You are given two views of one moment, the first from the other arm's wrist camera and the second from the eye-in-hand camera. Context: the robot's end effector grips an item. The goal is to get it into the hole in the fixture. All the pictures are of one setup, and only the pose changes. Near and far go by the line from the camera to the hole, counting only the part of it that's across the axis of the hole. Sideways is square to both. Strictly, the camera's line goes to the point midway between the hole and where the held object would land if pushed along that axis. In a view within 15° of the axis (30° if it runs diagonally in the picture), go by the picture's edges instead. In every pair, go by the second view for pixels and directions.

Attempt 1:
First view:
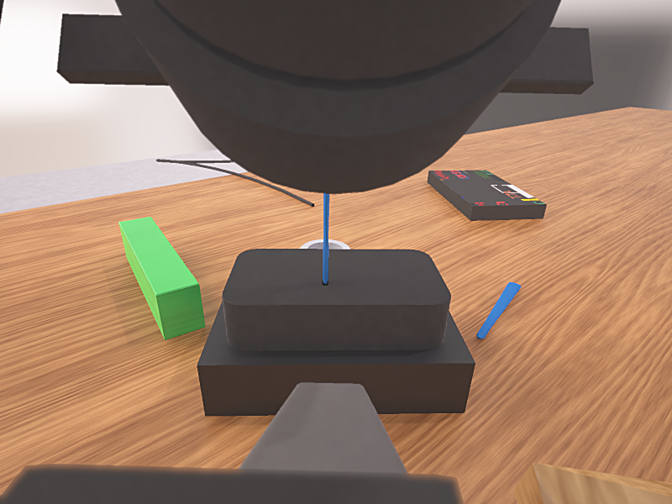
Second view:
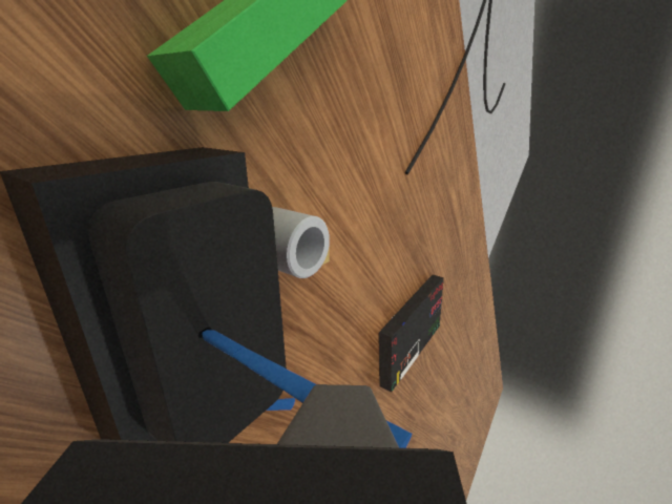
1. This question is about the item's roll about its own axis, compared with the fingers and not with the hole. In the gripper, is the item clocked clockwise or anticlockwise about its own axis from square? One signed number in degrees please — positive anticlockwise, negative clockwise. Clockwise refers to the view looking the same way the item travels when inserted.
0.0
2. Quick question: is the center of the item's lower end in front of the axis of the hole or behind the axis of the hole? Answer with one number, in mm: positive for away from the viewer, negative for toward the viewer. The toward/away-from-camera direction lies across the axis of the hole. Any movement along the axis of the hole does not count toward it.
0
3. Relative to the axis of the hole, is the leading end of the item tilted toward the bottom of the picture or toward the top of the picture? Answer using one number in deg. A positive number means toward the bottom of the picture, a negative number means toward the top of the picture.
0.0
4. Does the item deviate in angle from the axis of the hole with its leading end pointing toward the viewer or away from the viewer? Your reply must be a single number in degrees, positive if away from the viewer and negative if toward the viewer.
0.0
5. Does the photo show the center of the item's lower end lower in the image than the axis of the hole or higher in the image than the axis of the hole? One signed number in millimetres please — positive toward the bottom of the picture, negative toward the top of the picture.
0
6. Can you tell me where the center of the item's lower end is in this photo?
(205, 332)
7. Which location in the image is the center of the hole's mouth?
(204, 332)
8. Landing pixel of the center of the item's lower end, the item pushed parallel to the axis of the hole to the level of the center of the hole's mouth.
(204, 332)

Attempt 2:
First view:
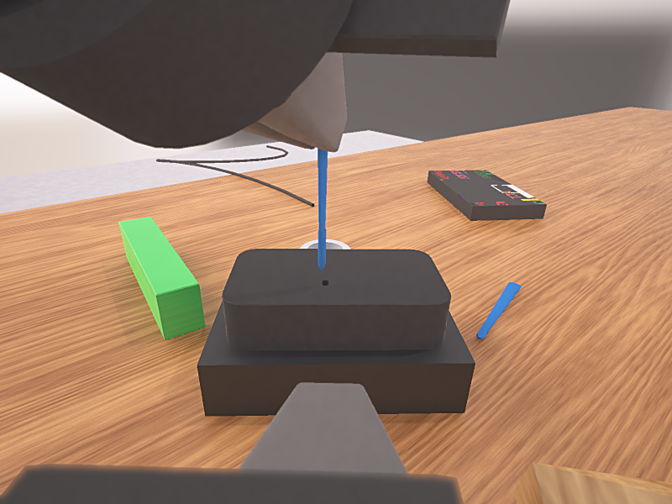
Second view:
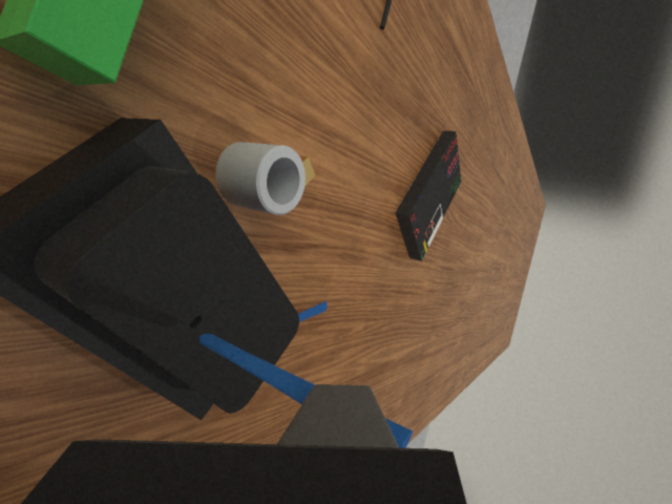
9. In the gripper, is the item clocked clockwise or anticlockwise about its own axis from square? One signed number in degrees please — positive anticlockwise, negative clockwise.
2.7
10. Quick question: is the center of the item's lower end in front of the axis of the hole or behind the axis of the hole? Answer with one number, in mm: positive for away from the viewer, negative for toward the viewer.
-2
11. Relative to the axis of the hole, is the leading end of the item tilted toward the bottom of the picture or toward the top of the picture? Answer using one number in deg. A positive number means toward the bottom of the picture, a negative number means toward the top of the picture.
0.7
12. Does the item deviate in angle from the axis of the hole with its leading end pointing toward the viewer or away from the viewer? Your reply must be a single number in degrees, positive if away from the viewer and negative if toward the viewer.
-0.2
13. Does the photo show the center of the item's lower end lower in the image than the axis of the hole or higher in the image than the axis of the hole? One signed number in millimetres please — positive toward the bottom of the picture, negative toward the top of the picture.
3
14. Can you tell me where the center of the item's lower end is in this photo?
(201, 336)
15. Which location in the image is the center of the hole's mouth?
(195, 322)
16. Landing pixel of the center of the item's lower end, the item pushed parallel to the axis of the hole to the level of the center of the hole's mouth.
(186, 327)
